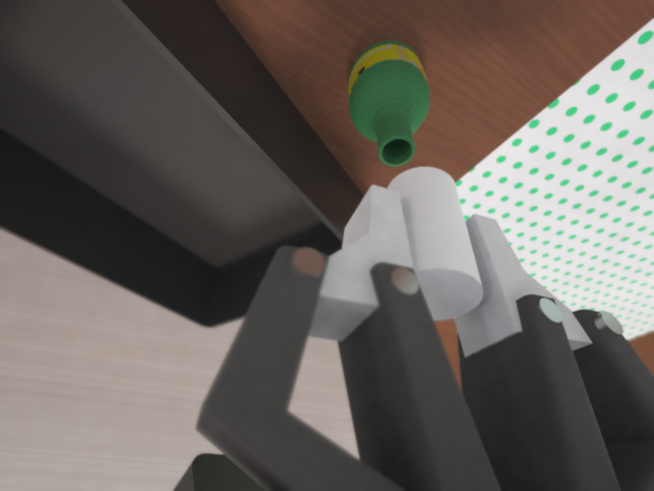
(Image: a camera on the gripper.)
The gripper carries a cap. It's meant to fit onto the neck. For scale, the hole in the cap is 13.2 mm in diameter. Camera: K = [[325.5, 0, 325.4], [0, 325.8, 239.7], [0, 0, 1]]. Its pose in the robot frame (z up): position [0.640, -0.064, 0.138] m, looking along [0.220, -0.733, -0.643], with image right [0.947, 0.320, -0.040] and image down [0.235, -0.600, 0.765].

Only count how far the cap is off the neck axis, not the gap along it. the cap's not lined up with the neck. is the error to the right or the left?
to the right
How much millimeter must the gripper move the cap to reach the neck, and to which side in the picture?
4.0 mm to the left
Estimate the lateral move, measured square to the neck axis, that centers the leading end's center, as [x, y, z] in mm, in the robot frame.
[-1.3, -4.8, 0.0]
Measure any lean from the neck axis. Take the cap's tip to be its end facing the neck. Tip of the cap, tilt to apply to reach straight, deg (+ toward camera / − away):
4.3°
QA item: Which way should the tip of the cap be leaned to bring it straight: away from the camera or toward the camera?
The tip should be leaned 4.3° toward the camera.
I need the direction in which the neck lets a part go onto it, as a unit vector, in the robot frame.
[0.00, 0.00, -1.00]
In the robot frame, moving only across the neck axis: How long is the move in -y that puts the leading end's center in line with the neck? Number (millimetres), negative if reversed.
4.8
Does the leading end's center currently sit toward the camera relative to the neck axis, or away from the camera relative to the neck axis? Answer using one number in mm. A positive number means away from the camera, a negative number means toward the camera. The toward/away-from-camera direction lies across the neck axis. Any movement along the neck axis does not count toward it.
-3.0
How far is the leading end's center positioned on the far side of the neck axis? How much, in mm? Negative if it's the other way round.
-3.0
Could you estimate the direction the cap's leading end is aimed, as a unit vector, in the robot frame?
[0.09, -0.03, -1.00]
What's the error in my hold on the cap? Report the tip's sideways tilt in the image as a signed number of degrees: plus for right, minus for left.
2.9°
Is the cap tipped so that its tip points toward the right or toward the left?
Its tip points toward the right.
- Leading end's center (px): (420, 195)
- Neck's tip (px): (396, 152)
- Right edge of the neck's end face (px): (415, 147)
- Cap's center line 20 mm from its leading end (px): (427, 254)
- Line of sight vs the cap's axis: 39.2°
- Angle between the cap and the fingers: 8.1°
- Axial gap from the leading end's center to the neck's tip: 24.5 mm
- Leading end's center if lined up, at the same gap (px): (406, 206)
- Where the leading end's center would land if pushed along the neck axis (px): (408, 140)
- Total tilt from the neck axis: 5.2°
